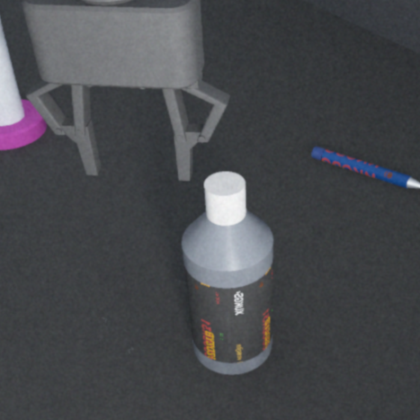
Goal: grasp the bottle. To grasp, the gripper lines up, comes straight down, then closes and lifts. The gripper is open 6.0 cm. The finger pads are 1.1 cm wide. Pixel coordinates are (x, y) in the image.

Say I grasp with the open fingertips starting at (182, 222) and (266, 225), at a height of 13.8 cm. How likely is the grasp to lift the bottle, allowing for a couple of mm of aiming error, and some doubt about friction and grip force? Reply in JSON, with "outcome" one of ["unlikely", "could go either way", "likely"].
{"outcome": "likely"}
